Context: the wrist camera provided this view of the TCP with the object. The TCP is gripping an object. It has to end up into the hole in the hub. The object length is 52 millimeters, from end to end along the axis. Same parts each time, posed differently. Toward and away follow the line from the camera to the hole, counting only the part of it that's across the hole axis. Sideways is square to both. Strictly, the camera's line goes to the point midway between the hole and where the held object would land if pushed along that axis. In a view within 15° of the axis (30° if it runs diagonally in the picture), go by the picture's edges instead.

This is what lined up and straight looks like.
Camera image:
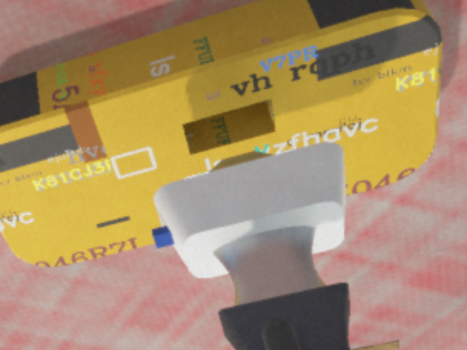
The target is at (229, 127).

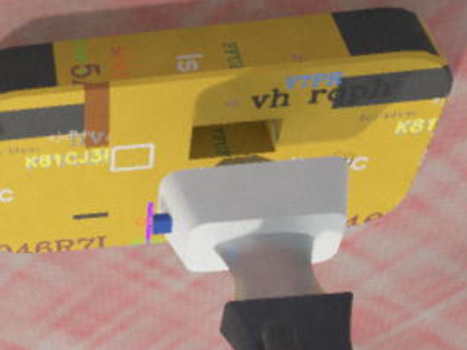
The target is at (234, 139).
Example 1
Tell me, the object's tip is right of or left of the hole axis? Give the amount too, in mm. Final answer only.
0 mm
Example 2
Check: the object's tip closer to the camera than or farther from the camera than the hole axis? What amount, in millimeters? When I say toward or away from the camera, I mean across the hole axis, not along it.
1 mm farther
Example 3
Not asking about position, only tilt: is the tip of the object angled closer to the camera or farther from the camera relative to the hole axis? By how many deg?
0°

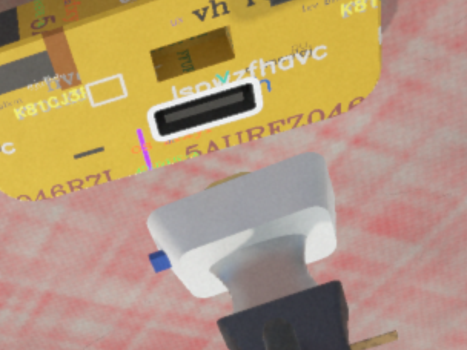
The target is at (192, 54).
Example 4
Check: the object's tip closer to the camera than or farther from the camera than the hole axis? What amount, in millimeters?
6 mm farther
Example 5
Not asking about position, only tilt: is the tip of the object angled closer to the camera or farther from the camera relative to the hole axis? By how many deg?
3° farther

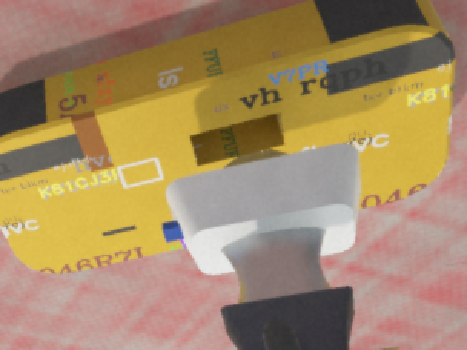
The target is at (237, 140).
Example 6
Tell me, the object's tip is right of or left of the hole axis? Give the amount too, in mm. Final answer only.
2 mm right
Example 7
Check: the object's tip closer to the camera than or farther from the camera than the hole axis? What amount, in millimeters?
0 mm

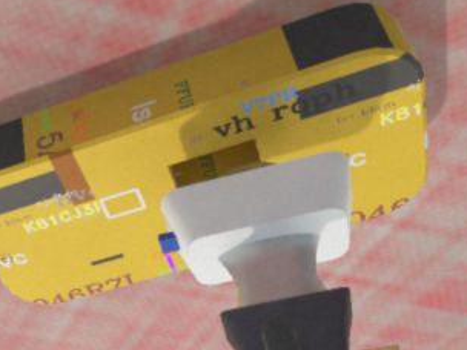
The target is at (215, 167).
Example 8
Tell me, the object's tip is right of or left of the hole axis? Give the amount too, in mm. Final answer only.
5 mm right
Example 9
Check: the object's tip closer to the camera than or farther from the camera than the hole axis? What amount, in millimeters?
0 mm
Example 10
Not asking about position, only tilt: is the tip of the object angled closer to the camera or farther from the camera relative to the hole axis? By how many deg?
3° farther
